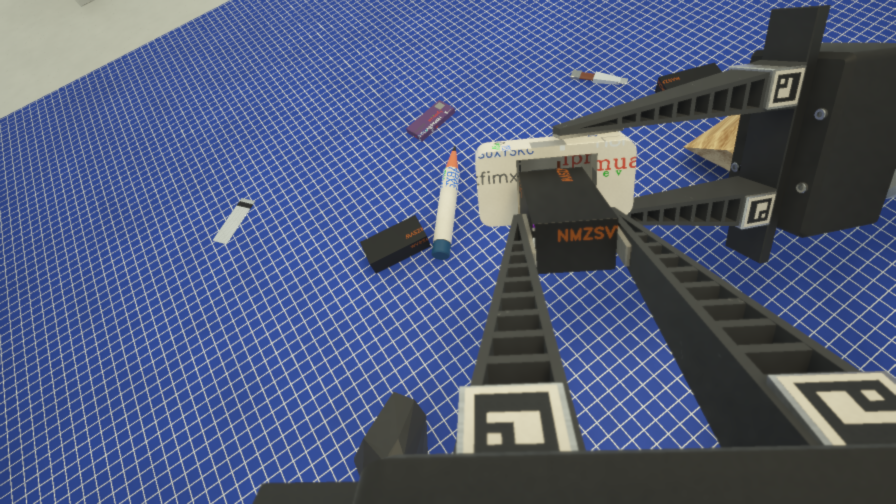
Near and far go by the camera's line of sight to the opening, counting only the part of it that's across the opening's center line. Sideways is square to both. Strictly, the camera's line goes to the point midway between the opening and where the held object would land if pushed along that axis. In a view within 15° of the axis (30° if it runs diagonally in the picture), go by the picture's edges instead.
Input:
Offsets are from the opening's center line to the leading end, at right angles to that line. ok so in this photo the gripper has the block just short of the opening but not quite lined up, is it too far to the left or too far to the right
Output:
too far to the left
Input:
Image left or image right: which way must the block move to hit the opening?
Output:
Image right
